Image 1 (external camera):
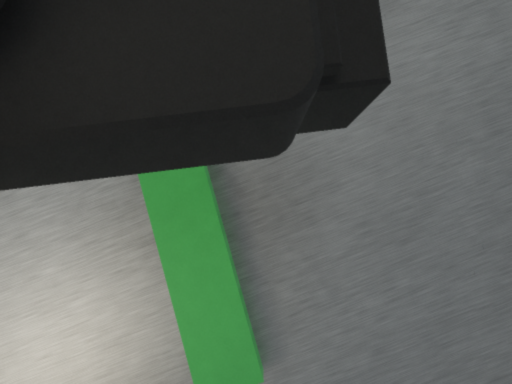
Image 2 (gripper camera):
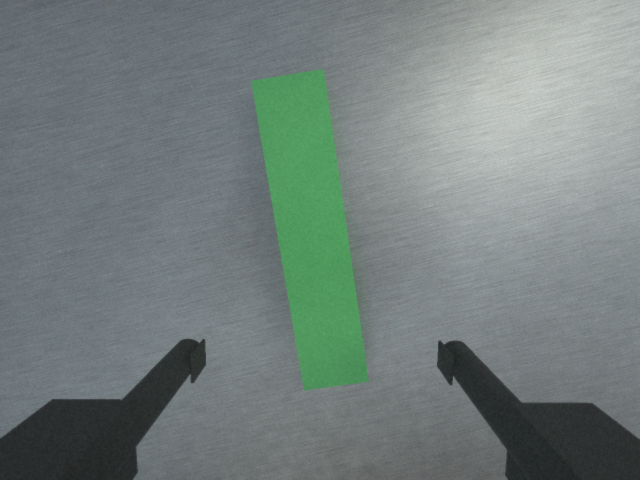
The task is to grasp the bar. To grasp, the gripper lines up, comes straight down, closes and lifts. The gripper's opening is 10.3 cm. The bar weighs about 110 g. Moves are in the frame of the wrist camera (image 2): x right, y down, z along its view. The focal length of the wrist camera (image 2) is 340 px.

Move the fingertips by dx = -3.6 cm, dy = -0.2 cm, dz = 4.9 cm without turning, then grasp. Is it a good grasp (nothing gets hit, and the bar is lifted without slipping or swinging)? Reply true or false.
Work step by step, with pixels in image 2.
Open fingertips: (172, 320) and (347, 321)
Their height above the table: 0.9 cm
Way in: a finger hits the bar at (361, 332).
Answer: false

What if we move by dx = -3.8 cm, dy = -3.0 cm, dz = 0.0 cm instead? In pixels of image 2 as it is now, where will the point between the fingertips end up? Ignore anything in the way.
(235, 285)

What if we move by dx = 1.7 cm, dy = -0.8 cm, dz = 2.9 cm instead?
(352, 320)

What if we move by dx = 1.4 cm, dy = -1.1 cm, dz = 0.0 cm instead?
(352, 327)

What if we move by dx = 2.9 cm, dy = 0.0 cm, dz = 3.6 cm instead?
(374, 330)

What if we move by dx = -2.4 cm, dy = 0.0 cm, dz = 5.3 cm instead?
(281, 323)

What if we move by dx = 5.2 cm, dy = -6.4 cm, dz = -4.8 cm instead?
(492, 192)

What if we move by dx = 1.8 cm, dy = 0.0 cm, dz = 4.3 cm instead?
(352, 327)
